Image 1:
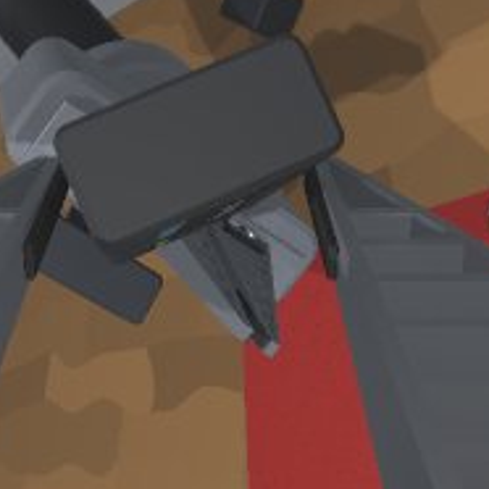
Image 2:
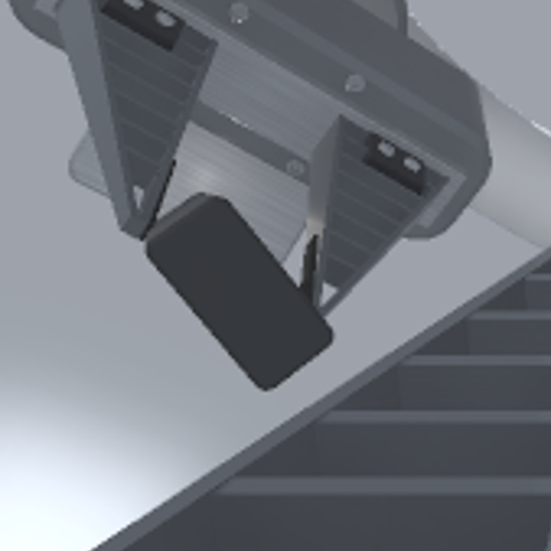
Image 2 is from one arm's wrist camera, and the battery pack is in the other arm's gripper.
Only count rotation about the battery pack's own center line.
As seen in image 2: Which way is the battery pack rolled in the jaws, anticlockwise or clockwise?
clockwise
